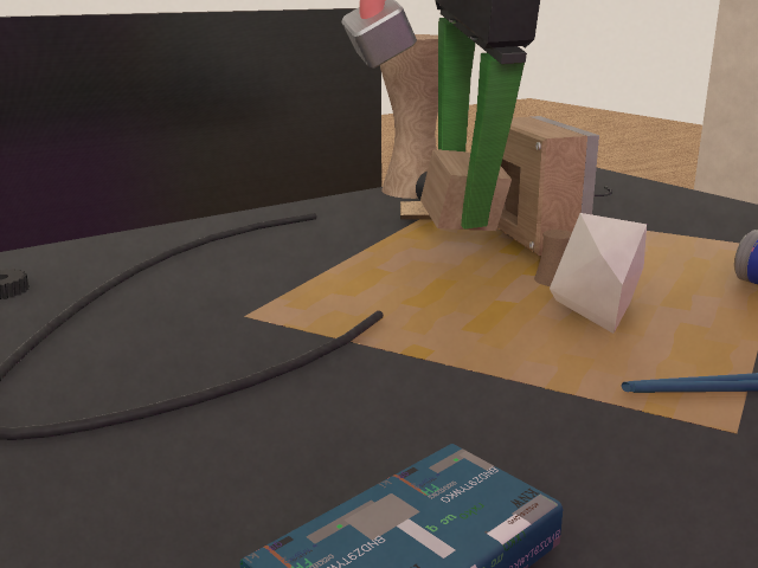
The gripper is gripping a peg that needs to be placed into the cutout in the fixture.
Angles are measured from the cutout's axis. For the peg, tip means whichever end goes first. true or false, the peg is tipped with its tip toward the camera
false

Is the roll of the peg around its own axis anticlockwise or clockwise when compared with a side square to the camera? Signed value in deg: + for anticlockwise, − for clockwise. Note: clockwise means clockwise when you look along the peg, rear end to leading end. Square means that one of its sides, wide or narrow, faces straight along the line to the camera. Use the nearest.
-26

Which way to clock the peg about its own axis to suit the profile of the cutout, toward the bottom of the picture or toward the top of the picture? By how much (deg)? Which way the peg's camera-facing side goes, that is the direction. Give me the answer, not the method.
14° up

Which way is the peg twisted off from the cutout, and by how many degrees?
Clockwise, 14°

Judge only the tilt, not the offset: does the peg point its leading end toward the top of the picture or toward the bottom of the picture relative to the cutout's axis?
down

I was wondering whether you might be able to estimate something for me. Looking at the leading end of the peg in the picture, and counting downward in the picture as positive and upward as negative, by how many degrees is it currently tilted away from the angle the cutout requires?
+8°

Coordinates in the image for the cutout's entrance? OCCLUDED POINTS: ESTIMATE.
[505, 190]

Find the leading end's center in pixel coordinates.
[493, 192]

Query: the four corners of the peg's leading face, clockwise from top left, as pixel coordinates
[490, 153], [511, 179], [496, 231], [476, 203]

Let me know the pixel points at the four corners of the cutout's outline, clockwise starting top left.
[494, 156], [519, 168], [516, 226], [492, 211]

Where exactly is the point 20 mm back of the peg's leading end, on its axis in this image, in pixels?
[466, 190]

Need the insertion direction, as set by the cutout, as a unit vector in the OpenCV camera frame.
[0.96, -0.11, 0.27]

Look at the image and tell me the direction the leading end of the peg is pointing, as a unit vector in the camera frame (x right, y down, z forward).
[0.95, 0.02, 0.32]

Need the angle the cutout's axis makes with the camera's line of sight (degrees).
65

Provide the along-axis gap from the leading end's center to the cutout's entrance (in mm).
8.3

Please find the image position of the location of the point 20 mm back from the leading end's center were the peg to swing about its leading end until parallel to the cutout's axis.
[465, 194]

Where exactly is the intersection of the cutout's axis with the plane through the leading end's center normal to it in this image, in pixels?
[494, 191]

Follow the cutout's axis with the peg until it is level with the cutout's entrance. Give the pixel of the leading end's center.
[504, 191]
